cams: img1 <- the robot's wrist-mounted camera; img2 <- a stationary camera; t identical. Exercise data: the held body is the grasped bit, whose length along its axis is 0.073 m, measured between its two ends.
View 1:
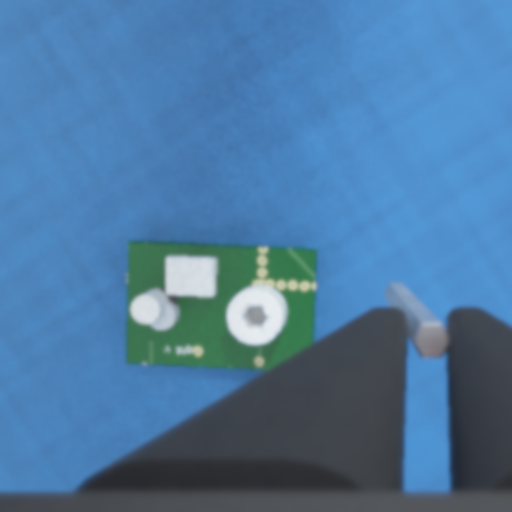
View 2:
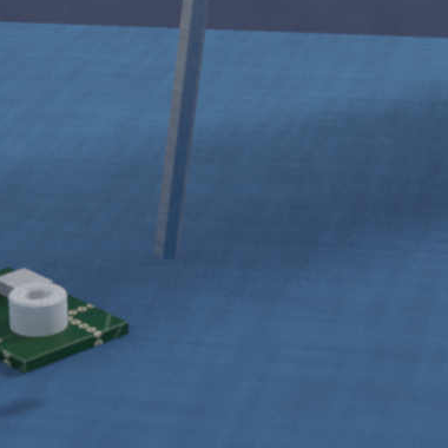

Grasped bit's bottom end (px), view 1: x=395, y=293
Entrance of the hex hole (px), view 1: x=254, y=317
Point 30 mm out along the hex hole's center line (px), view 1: x=220, y=350
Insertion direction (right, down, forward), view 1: [0.02, -0.08, 1.00]
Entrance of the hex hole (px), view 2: x=37, y=293
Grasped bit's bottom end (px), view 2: x=166, y=254
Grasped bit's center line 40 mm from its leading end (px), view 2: x=192, y=32
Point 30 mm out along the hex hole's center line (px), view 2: x=28, y=138
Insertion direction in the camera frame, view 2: [0.04, 0.93, 0.37]
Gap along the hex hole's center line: 13 mm
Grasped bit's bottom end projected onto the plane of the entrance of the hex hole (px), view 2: x=168, y=325
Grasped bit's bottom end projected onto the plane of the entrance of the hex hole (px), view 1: x=399, y=282
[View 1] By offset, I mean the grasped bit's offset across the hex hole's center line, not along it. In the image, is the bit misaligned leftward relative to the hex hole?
No
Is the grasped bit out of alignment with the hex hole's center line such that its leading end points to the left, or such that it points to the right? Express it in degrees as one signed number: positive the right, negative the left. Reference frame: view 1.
-6
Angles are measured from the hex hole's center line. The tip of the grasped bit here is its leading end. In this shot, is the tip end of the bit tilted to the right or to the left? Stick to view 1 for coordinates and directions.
It's tilted to the left.
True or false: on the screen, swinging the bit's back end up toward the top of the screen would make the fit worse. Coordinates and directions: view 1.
True
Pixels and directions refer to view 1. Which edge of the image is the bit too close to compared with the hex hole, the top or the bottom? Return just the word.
top
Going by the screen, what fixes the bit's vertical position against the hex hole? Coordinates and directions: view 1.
Bring it lower
